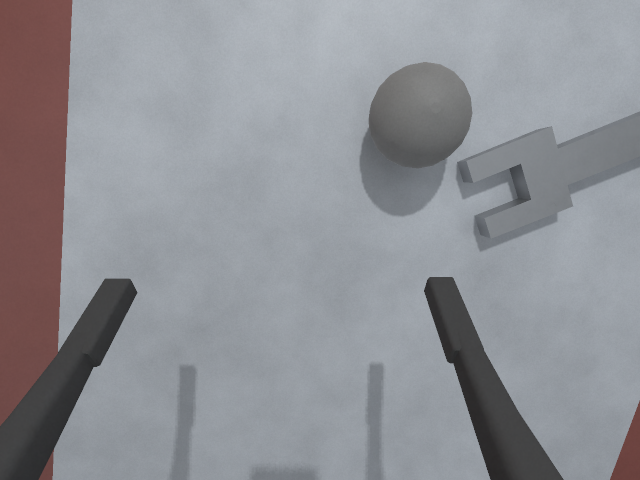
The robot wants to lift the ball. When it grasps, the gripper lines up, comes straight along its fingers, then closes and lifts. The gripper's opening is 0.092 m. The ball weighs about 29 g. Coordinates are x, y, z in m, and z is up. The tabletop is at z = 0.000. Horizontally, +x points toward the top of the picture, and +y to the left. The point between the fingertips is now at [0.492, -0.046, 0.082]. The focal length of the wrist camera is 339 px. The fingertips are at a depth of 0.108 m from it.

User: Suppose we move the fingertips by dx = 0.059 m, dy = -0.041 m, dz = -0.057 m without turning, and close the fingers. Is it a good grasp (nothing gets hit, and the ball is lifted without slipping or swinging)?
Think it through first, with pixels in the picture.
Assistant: Open fingertips: [278, 119] and [480, 121]
Their height above the table: 0.025 m
Way in: clear.
The fingers overlap it by 0.019 m from their tips.
Width at the pads: 0.043 m
Once gripped, the pads press on it about 15° from head-on.
Weight: about 29 g
Center of mass: [418, 117]
The pads can hold that.
Answer: Yes.

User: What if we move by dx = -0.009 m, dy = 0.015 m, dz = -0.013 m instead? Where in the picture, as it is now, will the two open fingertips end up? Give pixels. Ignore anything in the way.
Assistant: [114, 297] and [371, 296]

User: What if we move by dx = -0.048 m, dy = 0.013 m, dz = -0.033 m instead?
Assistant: [153, 367] and [365, 365]

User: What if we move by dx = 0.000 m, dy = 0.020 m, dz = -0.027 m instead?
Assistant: [118, 264] and [352, 263]
